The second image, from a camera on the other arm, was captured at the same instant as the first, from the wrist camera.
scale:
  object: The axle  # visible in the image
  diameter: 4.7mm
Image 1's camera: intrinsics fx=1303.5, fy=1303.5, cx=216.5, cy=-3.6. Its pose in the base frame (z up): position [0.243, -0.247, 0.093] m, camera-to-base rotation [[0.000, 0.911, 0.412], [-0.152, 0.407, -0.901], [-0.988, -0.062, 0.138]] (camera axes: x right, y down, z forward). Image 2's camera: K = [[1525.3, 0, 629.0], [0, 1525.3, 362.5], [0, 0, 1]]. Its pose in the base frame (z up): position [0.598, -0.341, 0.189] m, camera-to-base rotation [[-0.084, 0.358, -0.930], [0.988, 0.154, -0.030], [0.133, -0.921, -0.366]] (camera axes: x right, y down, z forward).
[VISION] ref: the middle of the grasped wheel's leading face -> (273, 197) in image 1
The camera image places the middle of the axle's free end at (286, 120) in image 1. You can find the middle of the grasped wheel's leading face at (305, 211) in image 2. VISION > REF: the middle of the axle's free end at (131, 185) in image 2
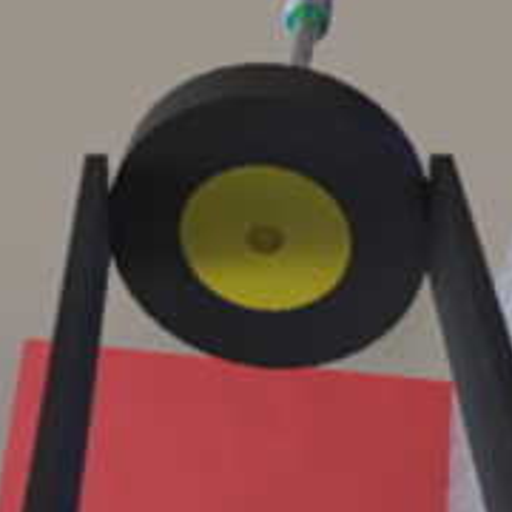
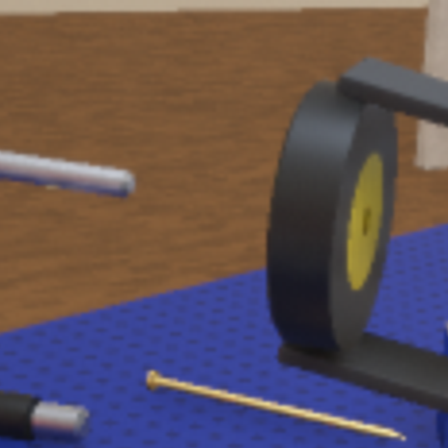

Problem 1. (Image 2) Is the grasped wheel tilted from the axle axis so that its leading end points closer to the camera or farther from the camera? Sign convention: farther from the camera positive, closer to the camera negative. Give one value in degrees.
0.0
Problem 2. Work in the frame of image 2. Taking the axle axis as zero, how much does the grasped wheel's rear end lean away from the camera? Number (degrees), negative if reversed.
0.0
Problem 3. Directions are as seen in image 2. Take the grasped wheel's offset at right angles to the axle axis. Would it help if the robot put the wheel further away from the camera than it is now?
No
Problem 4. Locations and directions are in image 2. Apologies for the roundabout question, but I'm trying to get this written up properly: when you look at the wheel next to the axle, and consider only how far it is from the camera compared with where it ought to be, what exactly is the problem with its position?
It's too far from the camera
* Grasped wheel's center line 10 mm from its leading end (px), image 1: (265, 236)
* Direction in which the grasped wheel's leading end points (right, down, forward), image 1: [0.15, -0.41, 0.90]
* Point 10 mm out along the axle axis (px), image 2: (188, 194)
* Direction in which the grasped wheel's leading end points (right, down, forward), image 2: [-0.99, -0.15, 0.03]
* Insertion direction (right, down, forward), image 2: [-0.99, -0.15, 0.03]
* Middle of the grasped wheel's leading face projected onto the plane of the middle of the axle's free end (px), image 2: (139, 186)
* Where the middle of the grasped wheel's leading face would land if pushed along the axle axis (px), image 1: (292, 102)
